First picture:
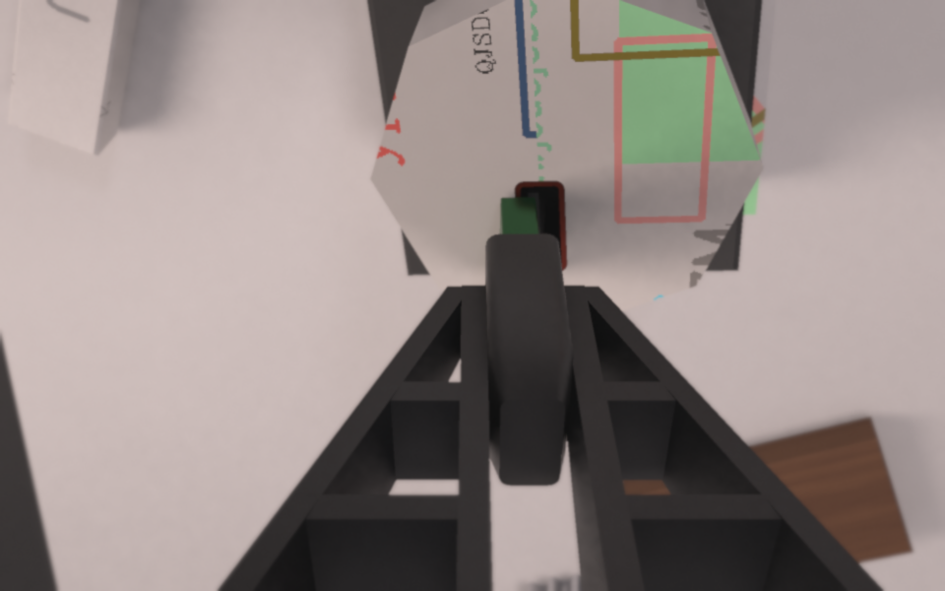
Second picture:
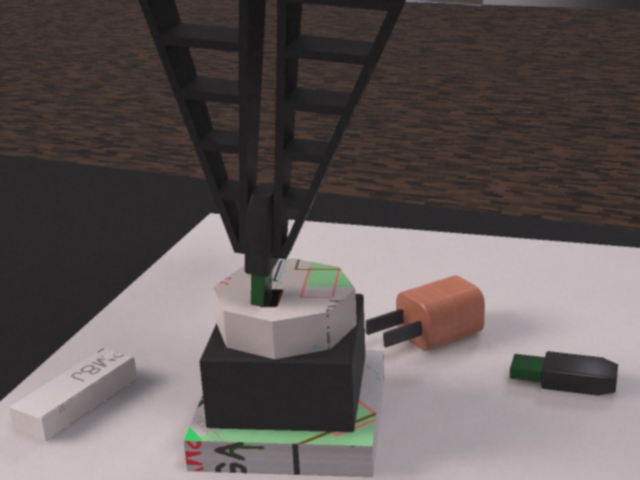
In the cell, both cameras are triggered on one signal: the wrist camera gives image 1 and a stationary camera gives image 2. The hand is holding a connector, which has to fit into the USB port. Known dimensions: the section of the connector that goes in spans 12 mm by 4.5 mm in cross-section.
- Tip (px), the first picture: (516, 236)
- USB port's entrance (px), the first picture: (541, 227)
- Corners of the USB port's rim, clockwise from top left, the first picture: (519, 186), (558, 185), (562, 267), (525, 267)
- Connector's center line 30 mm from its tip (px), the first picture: (527, 385)
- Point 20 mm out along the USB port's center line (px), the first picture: (533, 319)
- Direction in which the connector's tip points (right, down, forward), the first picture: [0.00, -0.59, 0.81]
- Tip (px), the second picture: (261, 298)
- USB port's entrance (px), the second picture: (271, 298)
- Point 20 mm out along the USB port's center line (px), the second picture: (267, 243)
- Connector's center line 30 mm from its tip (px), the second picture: (264, 215)
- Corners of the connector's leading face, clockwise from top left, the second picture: (259, 289), (272, 291), (263, 307), (250, 305)
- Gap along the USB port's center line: 0.4 mm
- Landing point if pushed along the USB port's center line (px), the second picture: (261, 299)
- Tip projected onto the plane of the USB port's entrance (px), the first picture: (516, 234)
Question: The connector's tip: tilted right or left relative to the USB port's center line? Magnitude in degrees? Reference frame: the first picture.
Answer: Left, 6°
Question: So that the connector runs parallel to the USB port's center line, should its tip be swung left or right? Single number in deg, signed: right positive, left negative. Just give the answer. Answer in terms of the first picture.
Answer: 6
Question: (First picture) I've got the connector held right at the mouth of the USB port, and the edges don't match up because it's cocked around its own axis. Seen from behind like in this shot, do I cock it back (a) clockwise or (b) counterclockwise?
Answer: b
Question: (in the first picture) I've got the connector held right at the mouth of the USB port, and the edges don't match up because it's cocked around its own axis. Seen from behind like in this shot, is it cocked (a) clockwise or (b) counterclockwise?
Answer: a
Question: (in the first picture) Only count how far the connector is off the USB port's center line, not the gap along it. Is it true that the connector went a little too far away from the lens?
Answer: Yes
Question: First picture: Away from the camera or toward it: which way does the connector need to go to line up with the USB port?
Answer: toward
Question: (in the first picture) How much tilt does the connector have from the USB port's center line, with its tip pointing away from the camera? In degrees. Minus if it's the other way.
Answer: 1
